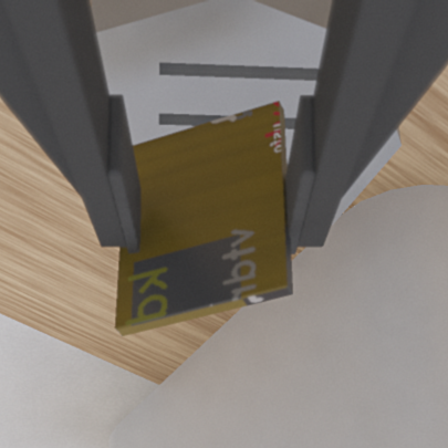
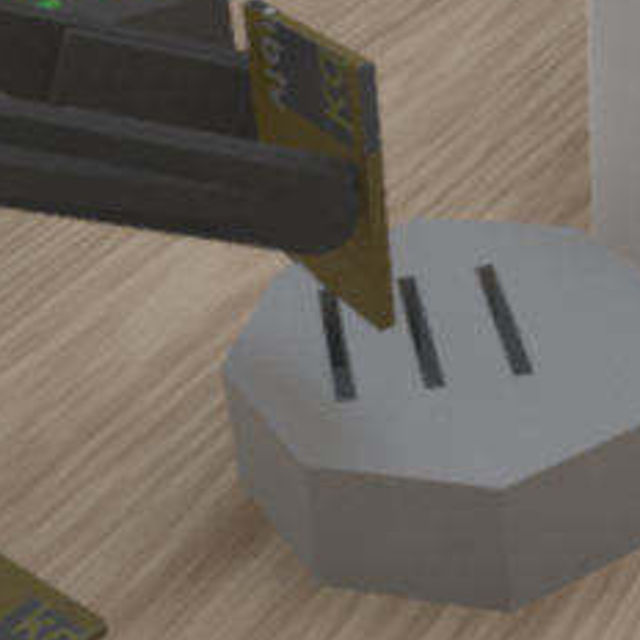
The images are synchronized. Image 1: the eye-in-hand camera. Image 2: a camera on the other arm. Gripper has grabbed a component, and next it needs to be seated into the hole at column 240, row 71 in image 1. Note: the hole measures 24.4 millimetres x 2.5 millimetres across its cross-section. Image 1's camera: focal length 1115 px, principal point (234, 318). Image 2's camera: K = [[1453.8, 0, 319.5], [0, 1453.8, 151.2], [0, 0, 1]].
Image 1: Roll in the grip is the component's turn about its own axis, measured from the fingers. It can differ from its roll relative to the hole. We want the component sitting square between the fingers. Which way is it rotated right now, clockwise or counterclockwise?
Right now it's rotated counterclockwise, by 24°.

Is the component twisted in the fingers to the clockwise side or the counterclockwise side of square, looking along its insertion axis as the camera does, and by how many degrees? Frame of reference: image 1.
the counterclockwise side, 24 degrees

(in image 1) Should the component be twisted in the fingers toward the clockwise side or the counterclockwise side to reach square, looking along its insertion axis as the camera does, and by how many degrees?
the clockwise side, 24 degrees

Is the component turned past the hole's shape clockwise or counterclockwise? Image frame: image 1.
counterclockwise

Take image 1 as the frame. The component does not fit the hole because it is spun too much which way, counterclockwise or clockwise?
counterclockwise

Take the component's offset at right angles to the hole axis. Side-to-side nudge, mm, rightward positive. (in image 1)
6 mm

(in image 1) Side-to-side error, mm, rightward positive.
-6 mm

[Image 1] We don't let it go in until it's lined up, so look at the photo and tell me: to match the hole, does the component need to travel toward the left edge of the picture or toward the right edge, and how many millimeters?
Toward the right edge, 6 mm
